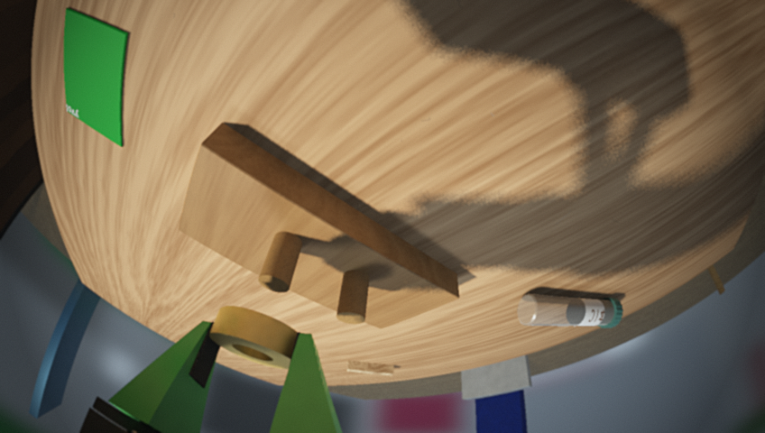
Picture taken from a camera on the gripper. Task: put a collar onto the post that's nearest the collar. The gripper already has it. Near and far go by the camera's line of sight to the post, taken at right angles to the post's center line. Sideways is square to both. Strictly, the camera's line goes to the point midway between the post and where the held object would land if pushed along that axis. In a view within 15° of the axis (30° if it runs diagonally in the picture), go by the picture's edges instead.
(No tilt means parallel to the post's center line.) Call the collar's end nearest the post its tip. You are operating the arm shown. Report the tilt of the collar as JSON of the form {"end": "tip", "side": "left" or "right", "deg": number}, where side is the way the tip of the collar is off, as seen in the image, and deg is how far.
{"end": "tip", "side": "right", "deg": 2.0}
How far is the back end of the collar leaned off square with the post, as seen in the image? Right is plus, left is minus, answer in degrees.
-2.0°
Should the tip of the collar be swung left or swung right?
It should be swung left.
